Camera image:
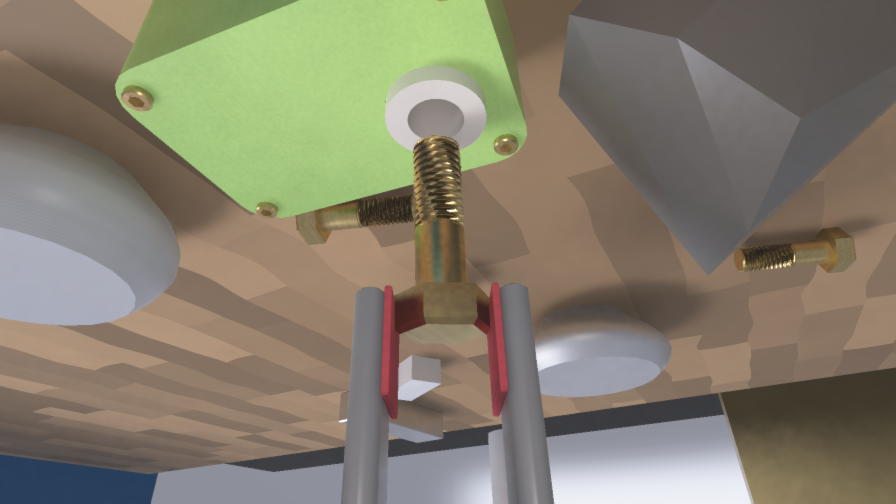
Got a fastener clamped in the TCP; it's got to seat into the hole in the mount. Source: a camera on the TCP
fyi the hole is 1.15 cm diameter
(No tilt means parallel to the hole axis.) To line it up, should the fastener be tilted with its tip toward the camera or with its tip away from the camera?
Tilt it 8.0° with its tip away from the camera.
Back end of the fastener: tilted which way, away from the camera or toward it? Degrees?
Away from the camera, 8.0°
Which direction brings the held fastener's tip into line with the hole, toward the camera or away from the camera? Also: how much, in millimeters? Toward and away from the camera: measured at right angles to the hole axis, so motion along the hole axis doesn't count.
5.2 mm toward
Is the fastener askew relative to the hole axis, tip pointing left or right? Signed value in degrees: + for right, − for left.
-0.6
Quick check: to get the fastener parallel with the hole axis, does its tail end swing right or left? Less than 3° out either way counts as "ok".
ok
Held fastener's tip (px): (436, 148)
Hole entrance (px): (435, 120)
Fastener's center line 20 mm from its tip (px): (439, 235)
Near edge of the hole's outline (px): (435, 98)
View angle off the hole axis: 44.3°
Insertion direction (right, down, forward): [-0.03, -0.86, 0.52]
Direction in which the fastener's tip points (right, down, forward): [-0.04, -0.92, 0.39]
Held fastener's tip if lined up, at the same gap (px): (436, 130)
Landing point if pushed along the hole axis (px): (436, 138)
